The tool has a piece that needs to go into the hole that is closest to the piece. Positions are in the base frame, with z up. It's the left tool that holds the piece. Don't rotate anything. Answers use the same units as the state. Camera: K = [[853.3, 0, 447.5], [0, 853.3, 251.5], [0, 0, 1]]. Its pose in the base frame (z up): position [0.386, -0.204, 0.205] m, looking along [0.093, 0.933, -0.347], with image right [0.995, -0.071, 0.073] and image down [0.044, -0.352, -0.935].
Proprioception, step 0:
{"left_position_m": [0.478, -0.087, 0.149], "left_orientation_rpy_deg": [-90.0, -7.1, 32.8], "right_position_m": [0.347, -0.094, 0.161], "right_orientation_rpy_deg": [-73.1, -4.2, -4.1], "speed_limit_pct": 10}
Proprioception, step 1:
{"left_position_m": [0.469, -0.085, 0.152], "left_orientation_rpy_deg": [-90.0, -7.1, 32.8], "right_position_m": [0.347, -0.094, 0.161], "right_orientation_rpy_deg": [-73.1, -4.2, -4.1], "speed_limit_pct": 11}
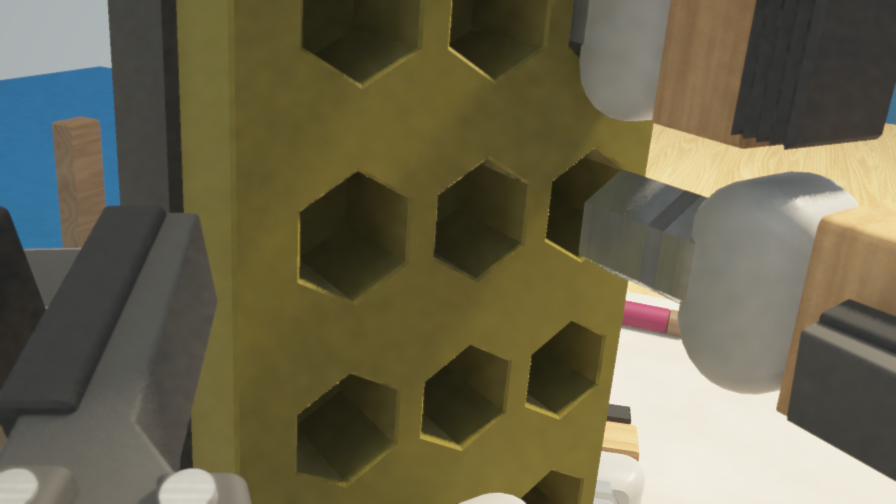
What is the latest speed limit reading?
11%
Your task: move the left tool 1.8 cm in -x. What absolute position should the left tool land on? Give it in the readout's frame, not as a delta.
[0.451, -0.085, 0.152]
